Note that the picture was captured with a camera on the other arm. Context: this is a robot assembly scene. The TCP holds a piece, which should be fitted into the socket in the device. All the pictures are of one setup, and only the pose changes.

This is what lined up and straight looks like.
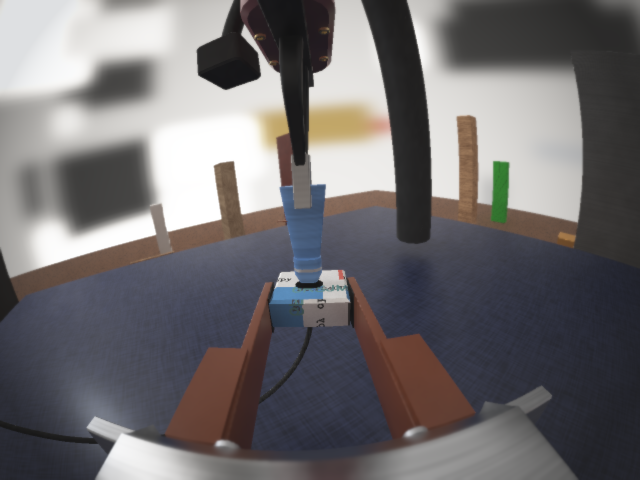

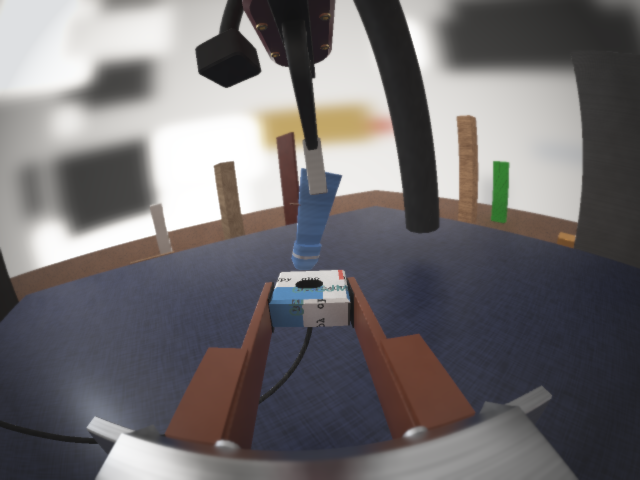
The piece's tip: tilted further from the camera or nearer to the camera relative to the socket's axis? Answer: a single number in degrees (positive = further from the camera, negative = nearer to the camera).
2
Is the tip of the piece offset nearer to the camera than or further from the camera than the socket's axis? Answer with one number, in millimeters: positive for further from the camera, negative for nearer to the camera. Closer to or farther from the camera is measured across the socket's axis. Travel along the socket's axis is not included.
0.4
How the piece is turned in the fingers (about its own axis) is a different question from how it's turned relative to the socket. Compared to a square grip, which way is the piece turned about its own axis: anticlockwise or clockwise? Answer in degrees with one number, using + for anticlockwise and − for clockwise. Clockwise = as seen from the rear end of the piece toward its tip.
30
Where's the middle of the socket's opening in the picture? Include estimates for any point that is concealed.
(309, 283)
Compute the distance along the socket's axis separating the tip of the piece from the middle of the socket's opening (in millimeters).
10.2 mm

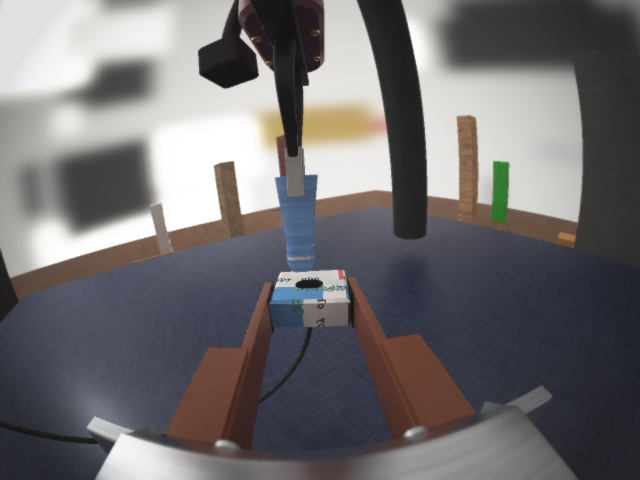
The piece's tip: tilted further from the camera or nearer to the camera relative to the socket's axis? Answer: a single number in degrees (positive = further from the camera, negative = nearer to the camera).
-9
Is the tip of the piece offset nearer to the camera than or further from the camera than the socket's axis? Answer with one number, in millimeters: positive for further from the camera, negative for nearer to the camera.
2.9
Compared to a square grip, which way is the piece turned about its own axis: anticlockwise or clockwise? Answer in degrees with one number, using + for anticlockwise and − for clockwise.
0
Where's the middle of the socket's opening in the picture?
(309, 283)
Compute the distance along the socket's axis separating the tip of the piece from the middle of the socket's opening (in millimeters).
7.1 mm

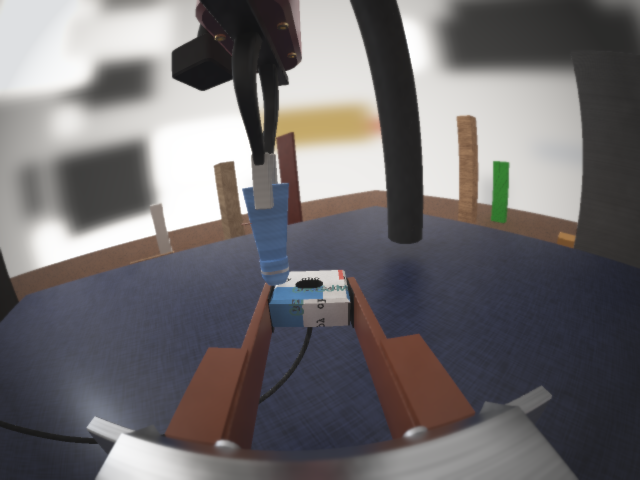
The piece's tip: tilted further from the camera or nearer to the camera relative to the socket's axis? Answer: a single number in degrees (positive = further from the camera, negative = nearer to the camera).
0
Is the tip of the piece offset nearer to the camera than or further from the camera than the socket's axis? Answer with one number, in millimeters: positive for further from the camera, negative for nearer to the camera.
-2.0
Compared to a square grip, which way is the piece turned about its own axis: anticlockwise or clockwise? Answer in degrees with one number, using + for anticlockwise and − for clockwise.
20
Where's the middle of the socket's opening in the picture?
(309, 283)
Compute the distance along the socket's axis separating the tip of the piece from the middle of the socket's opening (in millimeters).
3.9 mm

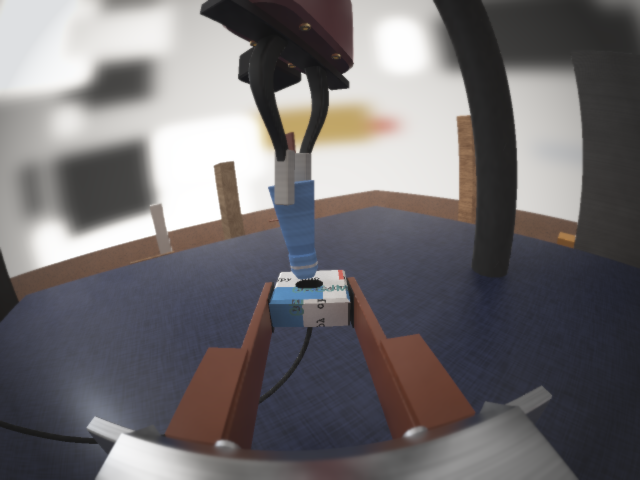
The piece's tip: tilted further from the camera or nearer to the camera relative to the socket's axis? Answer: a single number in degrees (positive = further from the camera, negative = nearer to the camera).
3
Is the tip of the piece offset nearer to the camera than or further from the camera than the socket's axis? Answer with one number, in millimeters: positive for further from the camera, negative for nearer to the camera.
2.2
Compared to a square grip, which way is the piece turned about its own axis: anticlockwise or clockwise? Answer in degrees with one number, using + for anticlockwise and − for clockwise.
27
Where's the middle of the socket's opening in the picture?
(309, 283)
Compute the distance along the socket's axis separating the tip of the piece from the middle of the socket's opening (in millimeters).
4.0 mm

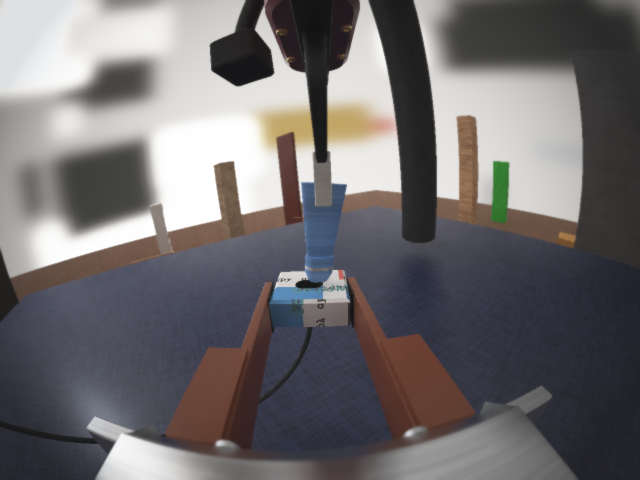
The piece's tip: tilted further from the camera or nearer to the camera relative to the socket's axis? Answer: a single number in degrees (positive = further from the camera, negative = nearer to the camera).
-1
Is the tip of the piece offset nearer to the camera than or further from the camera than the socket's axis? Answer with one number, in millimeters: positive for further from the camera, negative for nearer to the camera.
-1.6
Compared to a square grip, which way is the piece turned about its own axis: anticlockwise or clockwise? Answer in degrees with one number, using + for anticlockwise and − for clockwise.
13
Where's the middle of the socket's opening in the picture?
(309, 283)
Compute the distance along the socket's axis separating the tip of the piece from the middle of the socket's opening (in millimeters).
3.2 mm

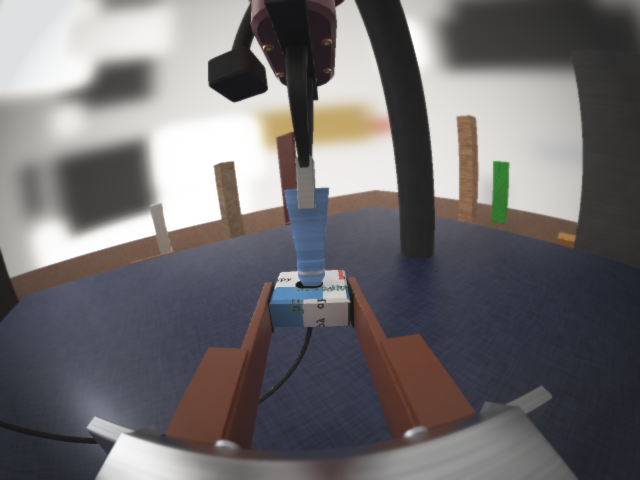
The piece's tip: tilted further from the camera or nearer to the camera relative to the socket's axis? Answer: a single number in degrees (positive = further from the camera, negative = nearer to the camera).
-6
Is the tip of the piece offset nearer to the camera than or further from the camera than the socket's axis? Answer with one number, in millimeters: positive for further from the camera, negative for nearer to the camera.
-0.9
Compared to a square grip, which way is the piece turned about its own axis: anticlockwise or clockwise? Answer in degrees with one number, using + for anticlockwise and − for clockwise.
0
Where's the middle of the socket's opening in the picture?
(309, 283)
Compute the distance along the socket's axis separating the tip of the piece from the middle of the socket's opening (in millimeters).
0.5 mm
